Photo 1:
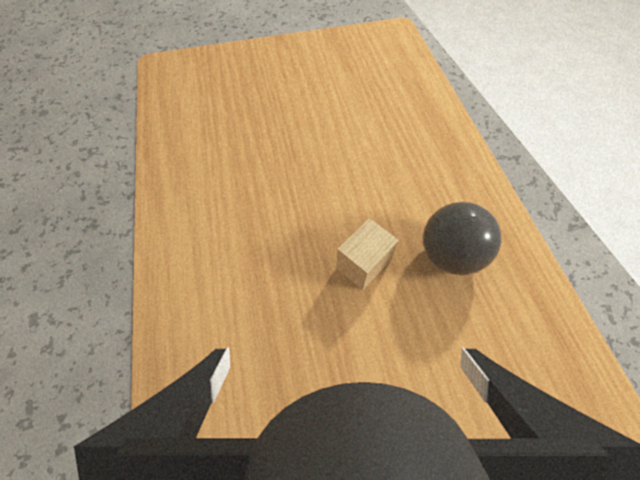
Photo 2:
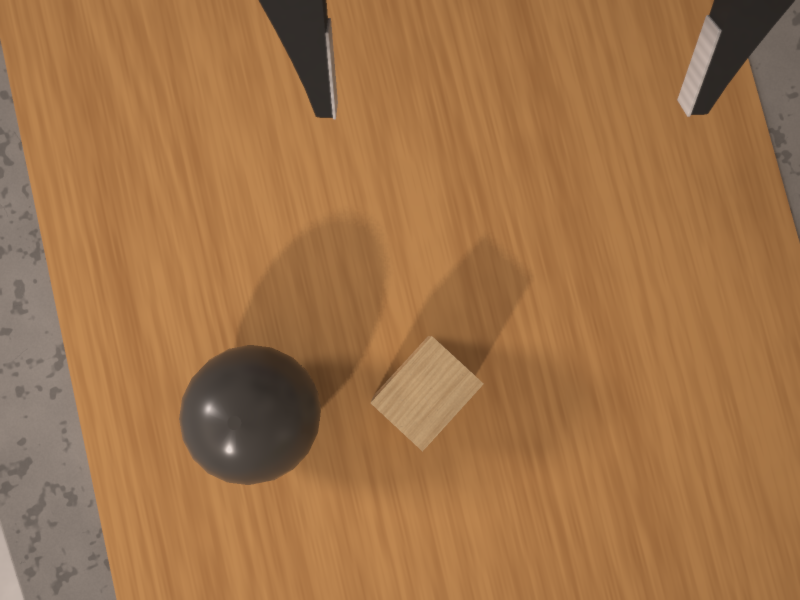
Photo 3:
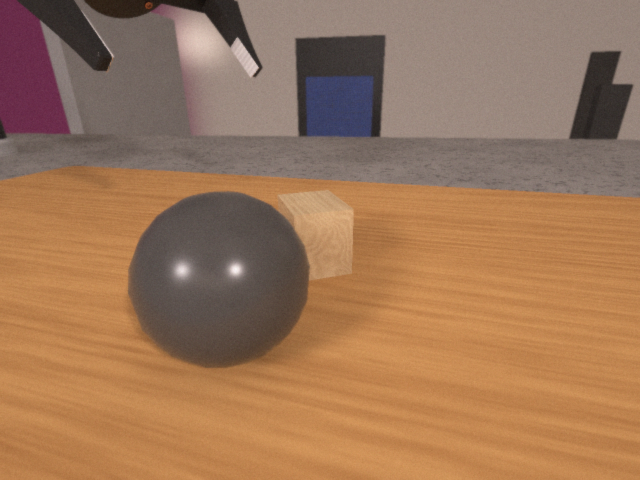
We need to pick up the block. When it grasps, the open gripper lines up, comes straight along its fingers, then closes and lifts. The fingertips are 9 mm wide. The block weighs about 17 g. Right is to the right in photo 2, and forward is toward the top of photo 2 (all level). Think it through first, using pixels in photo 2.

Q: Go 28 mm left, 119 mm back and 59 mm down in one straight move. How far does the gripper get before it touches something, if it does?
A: Path of the gripper's tip: [509, 109] to [409, 479]
Height above the table: 90 mm to 31 mm
After 98 mm, a finger hits the ball at [277, 387].
Answer: About 98 mm
